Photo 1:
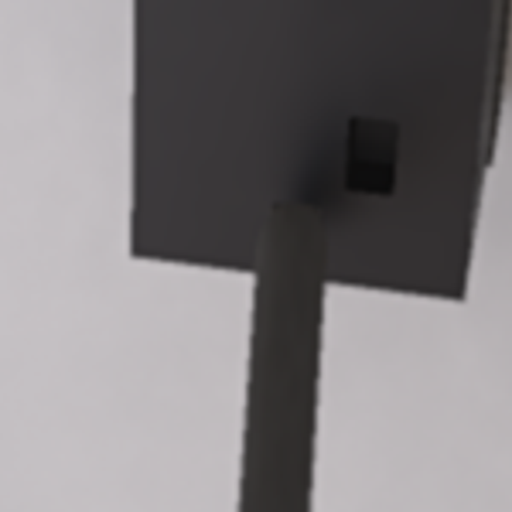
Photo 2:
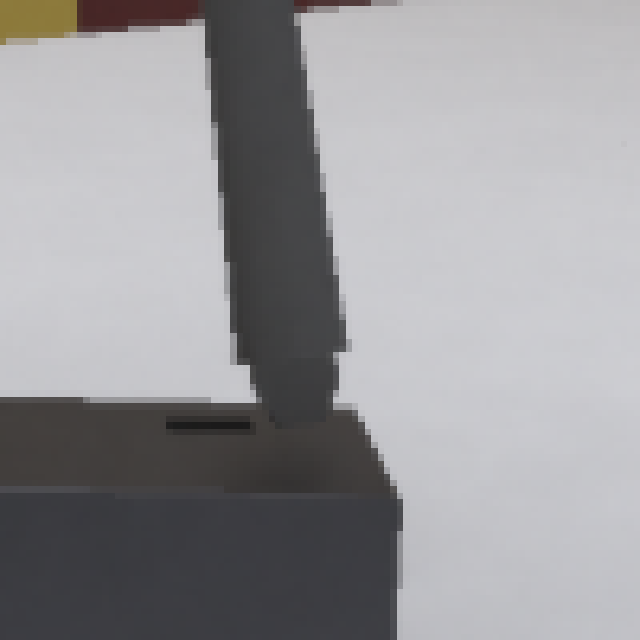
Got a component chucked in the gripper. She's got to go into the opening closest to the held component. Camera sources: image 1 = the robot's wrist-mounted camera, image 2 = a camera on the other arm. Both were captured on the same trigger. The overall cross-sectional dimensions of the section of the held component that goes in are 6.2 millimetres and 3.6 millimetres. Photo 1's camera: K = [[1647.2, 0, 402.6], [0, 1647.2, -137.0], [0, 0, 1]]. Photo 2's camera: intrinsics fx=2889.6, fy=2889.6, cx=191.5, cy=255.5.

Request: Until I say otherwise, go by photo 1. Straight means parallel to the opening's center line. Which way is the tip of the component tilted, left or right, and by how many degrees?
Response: Left, 6.7 degrees
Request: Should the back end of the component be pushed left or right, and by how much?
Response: Left, 6.7°
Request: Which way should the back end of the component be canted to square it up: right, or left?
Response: It should be canted left.
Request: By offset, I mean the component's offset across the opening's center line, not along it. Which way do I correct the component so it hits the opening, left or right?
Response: right
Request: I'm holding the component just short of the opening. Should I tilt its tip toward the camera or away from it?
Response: Toward the camera.
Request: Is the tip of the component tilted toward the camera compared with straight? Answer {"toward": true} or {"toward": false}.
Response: {"toward": false}
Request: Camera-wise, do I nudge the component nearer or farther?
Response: nearer
